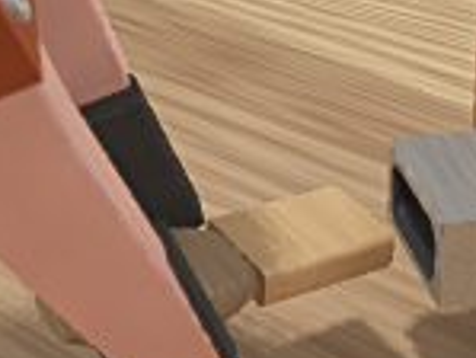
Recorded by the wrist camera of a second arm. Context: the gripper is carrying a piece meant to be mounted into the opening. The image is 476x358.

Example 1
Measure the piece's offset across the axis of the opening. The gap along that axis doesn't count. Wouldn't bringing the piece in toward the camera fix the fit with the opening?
Yes
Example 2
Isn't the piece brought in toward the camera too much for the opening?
No
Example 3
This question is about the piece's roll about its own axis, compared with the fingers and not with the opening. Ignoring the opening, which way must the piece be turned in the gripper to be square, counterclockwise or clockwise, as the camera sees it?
It must be turned clockwise in the gripper.
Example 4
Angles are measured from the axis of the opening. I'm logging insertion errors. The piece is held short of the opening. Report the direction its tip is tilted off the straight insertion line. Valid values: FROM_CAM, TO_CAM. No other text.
FROM_CAM
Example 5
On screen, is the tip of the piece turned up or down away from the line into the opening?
up
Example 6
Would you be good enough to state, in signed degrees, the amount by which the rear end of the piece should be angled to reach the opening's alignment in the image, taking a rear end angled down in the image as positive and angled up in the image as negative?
-7.2°
